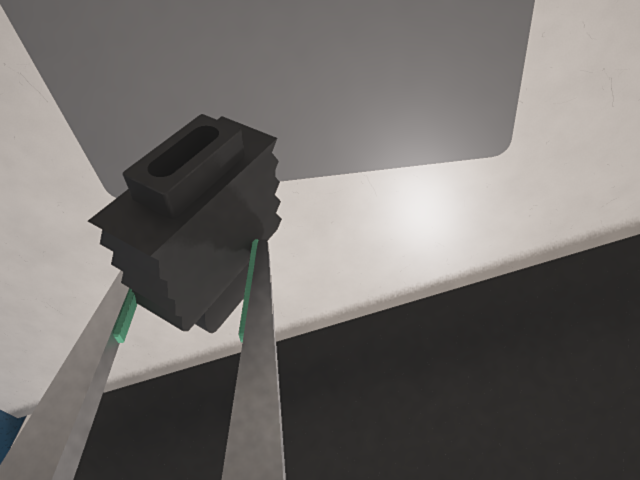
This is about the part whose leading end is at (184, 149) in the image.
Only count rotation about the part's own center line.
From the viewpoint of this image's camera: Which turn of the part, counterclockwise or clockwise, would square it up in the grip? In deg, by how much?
30 degrees counterclockwise

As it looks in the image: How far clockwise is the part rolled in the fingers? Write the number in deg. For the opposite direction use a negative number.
30

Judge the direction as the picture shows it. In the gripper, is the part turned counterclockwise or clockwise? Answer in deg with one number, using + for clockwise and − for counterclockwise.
30

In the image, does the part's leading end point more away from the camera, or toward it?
Toward

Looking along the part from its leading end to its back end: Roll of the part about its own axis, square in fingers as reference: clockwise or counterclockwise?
Clockwise
